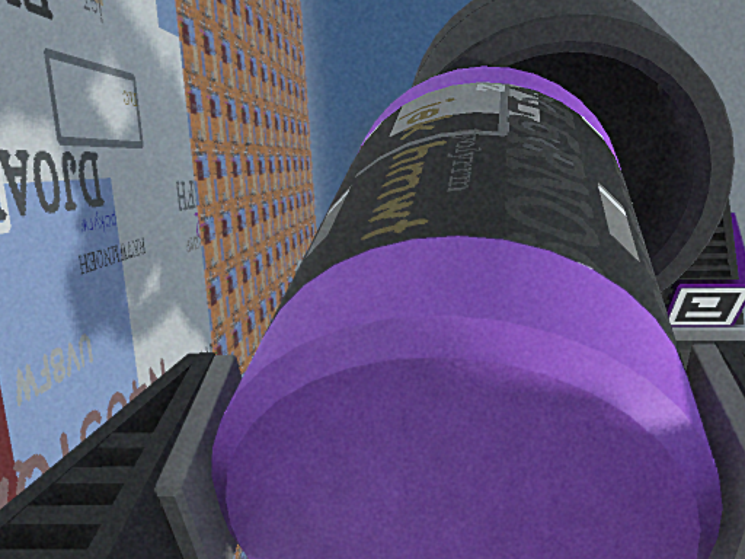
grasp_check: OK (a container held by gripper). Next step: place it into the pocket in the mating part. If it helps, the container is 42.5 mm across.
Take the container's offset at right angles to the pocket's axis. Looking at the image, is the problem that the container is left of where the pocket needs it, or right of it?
It's left of it.

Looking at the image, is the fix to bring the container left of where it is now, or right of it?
The fix is to bring it right.

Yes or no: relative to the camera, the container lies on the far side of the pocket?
No

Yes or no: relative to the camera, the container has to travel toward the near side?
No

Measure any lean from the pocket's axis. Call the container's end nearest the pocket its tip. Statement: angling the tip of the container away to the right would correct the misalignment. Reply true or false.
false

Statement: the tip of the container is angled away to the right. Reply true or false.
true
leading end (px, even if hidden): (483, 198)
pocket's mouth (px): (556, 194)
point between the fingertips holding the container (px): (459, 404)
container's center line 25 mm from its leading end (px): (476, 278)
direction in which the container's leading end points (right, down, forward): [0.13, -0.57, 0.81]
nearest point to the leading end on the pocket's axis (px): (558, 201)
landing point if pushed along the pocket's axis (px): (483, 191)
